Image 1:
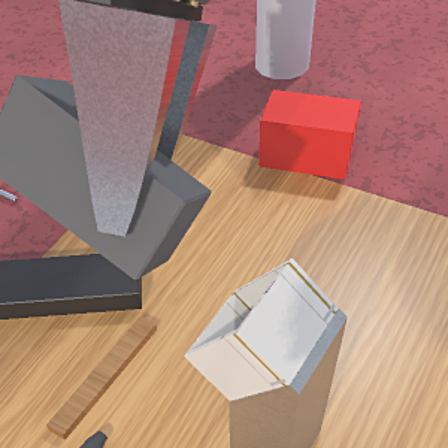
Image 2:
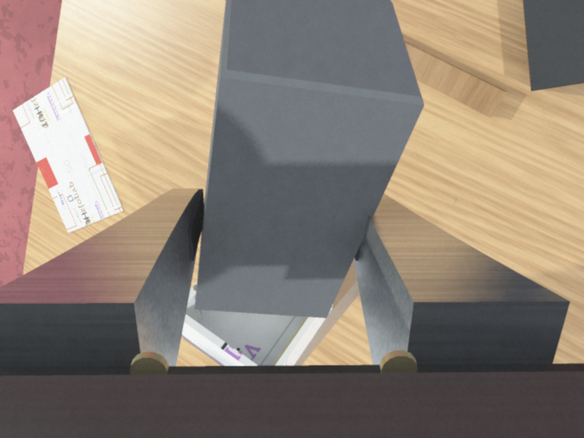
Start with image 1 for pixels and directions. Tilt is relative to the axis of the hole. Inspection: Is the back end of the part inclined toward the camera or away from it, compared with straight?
The back end is inclined 14° away from the camera.
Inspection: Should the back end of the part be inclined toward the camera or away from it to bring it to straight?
The back end should be inclined 14° toward the camera.
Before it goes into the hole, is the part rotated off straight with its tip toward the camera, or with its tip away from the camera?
It's rotated with its tip toward the camera.
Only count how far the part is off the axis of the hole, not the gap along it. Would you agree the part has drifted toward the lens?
No
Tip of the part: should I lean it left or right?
Left.
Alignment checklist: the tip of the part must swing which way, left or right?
left
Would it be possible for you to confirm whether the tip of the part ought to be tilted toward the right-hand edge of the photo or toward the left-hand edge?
It ought to be tilted toward the left-hand edge.
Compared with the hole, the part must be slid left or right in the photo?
Left
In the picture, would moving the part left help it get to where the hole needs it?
Yes
